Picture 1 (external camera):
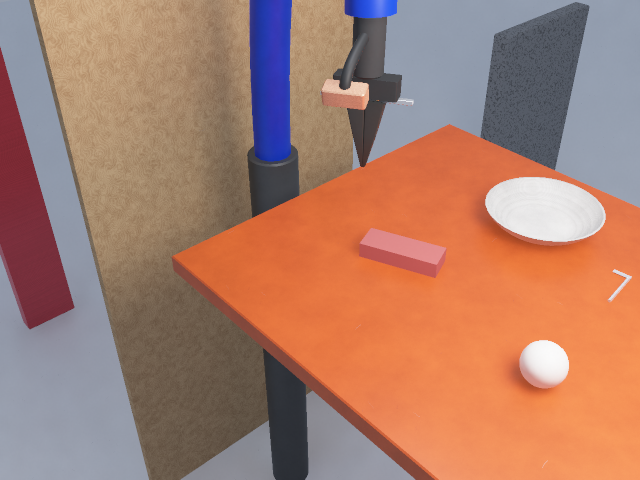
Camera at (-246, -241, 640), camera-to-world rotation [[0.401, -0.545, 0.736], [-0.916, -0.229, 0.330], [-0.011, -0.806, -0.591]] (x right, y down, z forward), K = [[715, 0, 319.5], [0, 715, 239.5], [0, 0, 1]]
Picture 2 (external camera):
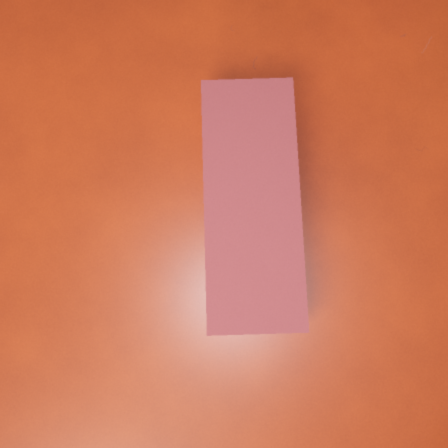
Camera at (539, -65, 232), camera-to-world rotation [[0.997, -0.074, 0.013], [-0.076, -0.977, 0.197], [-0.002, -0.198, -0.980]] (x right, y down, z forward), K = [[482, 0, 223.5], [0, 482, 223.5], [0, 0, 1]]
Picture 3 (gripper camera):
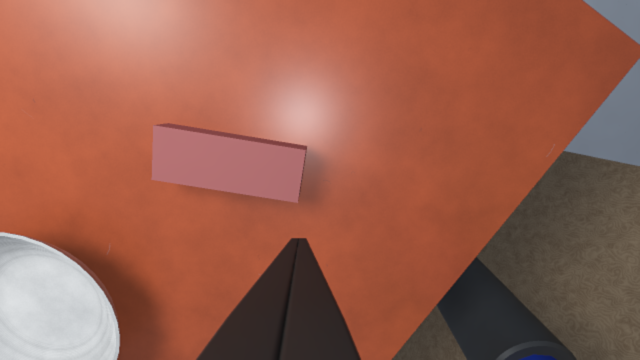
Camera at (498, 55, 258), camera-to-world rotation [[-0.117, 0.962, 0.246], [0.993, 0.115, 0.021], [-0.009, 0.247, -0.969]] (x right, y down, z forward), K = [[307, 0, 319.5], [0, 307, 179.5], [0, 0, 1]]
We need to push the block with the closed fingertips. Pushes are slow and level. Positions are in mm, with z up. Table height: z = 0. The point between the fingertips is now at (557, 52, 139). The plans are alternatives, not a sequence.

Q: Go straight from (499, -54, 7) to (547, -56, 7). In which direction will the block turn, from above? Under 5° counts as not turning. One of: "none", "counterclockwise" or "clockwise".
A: counterclockwise

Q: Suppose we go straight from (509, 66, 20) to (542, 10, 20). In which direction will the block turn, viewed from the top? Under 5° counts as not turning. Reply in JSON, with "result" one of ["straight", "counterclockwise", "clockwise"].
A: {"result": "clockwise"}

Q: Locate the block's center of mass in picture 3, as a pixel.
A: (232, 162)

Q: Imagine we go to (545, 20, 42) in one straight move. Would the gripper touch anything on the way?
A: No.

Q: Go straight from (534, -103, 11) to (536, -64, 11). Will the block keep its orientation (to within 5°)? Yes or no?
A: Yes

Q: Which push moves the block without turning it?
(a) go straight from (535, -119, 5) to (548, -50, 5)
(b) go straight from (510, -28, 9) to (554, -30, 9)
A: (a)
